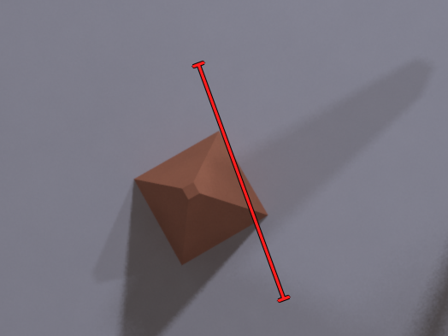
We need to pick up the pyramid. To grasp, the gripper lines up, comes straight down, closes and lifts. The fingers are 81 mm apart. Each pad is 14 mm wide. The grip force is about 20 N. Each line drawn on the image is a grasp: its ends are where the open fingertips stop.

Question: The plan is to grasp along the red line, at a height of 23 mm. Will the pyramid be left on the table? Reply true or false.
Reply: true
